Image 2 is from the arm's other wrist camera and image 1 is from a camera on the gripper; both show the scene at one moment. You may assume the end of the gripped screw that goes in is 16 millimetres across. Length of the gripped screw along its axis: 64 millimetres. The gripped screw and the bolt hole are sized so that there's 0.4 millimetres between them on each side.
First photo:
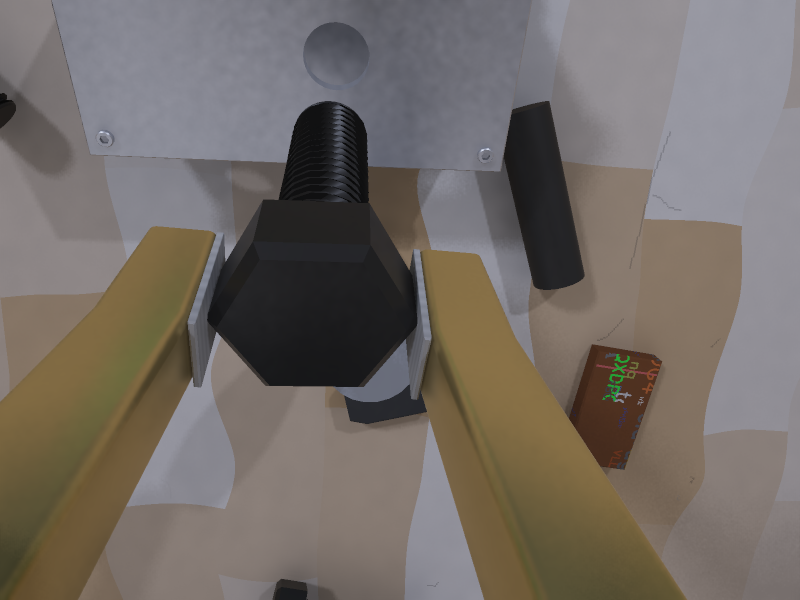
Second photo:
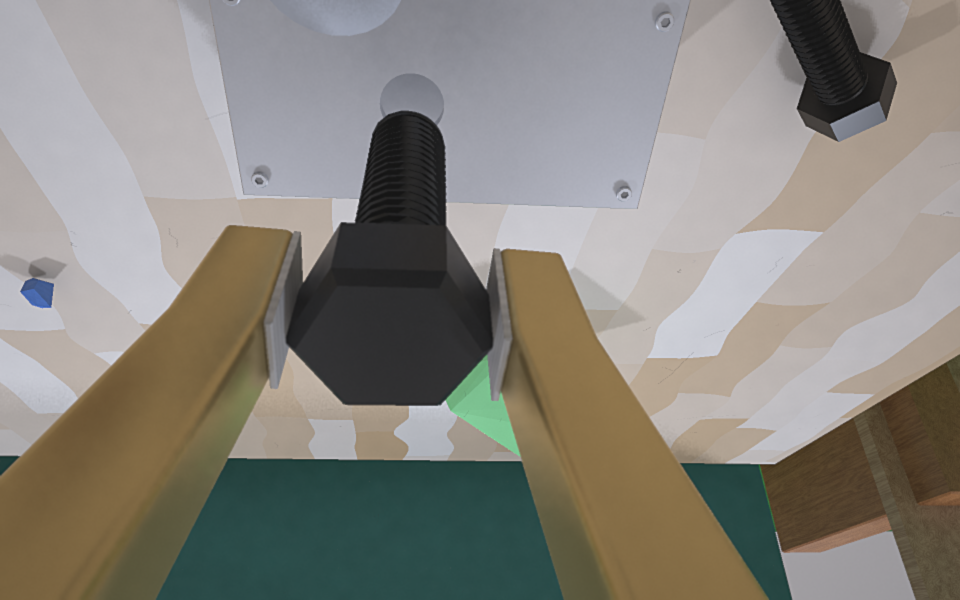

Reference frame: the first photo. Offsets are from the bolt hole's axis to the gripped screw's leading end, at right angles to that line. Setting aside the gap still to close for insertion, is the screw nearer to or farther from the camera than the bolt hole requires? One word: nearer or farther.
farther
